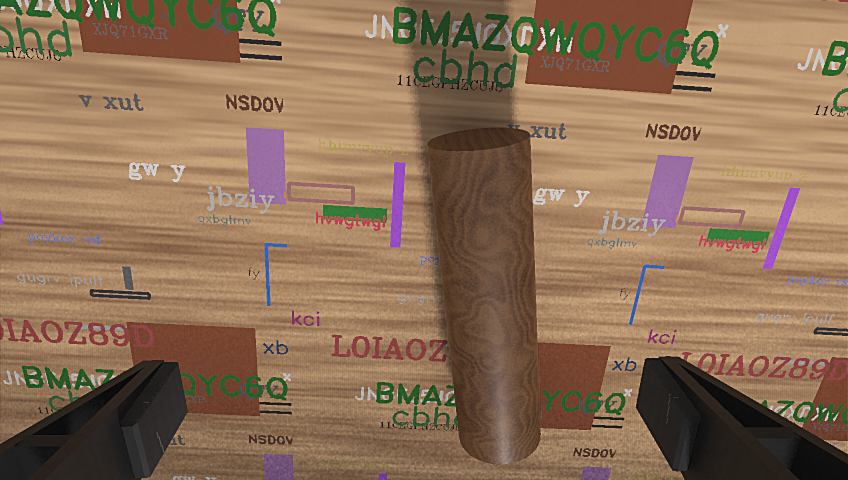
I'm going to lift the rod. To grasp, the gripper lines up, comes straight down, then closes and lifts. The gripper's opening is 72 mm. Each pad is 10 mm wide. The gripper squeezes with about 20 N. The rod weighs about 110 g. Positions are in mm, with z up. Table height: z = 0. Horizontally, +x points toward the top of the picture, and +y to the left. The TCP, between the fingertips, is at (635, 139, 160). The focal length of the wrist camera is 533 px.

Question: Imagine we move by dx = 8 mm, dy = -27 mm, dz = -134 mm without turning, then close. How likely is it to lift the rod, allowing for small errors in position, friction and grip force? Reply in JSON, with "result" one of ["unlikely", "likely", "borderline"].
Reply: {"result": "borderline"}

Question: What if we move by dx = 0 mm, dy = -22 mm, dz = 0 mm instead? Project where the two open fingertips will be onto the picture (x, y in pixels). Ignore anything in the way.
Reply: (324, 384) and (774, 380)
